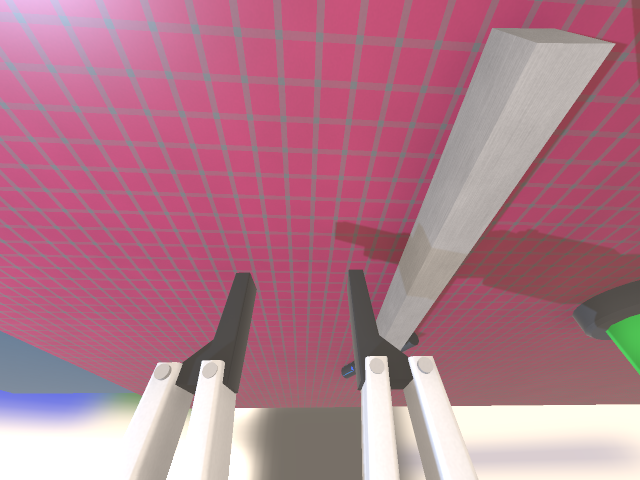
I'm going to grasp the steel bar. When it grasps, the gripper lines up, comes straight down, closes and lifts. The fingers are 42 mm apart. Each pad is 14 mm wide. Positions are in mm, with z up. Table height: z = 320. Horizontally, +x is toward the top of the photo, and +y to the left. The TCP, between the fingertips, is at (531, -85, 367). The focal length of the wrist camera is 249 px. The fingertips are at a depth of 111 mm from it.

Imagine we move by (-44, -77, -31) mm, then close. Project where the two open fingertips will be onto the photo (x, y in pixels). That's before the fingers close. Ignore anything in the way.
(390, 277) and (453, 275)

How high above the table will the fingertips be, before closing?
16 mm

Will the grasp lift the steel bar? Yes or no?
Yes

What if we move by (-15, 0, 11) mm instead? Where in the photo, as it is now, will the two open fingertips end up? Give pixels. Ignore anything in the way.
(256, 319) and (347, 316)

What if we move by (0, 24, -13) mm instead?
(208, 259) and (295, 257)
